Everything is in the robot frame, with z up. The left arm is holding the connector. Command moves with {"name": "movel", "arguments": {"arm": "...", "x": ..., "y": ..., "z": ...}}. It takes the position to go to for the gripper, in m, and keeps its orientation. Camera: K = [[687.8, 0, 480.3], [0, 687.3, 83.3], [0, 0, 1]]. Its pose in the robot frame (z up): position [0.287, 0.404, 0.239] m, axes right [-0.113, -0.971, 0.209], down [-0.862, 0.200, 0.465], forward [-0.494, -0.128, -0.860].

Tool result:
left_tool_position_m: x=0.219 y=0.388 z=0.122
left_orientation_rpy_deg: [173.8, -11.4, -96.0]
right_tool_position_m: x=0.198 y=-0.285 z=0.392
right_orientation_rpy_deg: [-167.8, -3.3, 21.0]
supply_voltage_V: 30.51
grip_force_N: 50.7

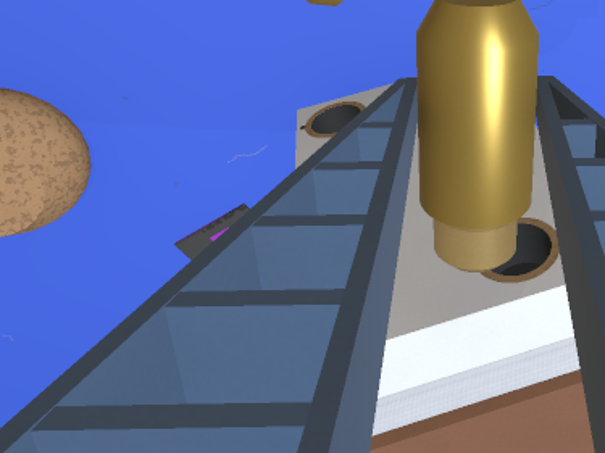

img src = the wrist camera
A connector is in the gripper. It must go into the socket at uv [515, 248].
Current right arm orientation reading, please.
[-167.8, -3.3, 21.0]
